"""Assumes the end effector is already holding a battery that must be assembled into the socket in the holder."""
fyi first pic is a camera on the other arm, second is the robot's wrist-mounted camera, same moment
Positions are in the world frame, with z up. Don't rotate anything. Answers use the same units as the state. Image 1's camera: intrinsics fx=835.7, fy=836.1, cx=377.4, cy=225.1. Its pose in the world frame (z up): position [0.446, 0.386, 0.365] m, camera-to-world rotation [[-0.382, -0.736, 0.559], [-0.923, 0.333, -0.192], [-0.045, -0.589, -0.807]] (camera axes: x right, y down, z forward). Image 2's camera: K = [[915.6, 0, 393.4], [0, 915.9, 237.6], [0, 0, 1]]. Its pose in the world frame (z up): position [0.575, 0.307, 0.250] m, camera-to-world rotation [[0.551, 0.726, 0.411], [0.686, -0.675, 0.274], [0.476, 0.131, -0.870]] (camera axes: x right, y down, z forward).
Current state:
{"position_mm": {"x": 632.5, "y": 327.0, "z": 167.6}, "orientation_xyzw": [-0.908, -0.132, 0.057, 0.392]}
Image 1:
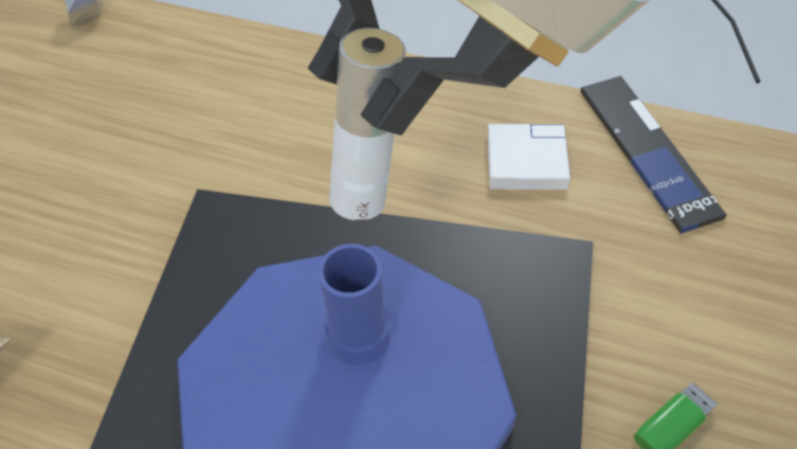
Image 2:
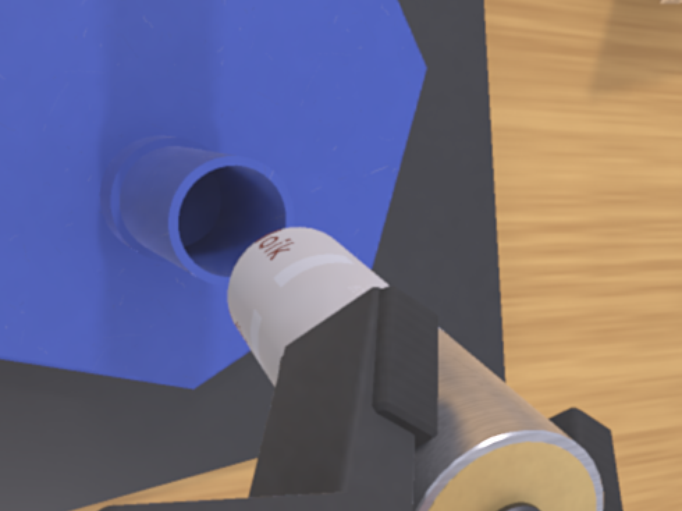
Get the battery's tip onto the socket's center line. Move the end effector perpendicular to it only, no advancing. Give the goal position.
{"x": 630.3, "y": 333.9, "z": 167.6}
